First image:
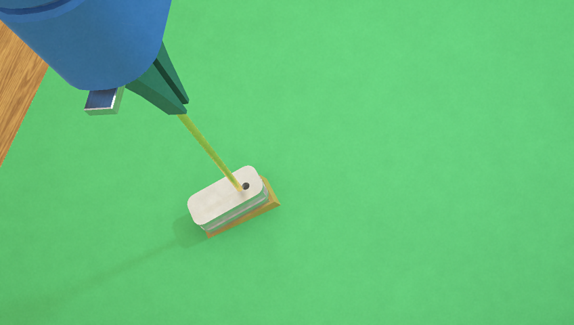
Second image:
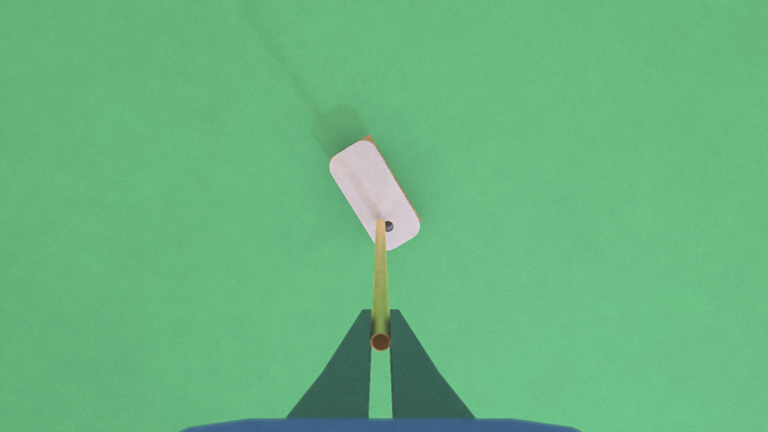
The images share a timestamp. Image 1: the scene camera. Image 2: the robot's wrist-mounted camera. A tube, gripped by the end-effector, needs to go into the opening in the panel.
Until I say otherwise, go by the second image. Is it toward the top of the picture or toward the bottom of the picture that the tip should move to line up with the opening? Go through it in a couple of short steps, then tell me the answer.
Tip at (380,222), opening at (387,226)
Gap along the axis ≈ 5.1 mm
Pushed straight in, it lands at (380,221)
Its miss has a component of 5.3 px toward the top of the picture
Scale that way ≈ 1.48 px/mm
Offset = 5.3 / 1.48 = 3.6 mm
So: Down
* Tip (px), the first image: (239,188)
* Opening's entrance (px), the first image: (245,186)
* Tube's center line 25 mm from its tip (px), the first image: (231,177)
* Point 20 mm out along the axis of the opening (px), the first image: (239,177)
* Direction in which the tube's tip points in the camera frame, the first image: [0.22, 0.44, 0.87]
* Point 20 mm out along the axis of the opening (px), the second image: (388,233)
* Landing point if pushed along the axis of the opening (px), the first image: (241,190)

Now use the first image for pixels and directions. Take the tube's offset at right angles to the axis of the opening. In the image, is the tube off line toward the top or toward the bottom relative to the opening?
Toward the bottom
